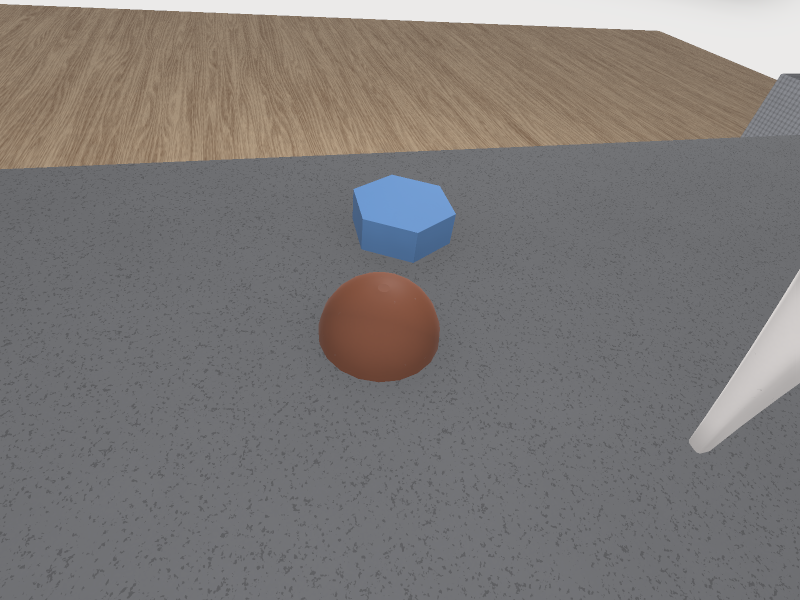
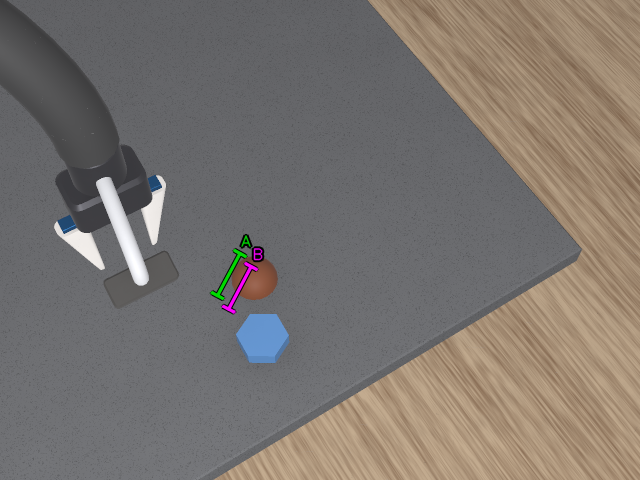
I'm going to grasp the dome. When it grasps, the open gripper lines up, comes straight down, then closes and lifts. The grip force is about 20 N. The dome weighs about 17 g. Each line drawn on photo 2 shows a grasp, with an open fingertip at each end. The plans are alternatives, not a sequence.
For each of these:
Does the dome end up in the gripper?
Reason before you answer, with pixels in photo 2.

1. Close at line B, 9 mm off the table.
Open fingertips: [228, 309] and [251, 266]
Way in: a finger hits the dome at [251, 261].
Answer: No

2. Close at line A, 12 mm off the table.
Open fingertips: [217, 295] and [240, 253]
Way in: clear.
Between the pads: nothing. They close 1 mm to the side of it.
Answer: No
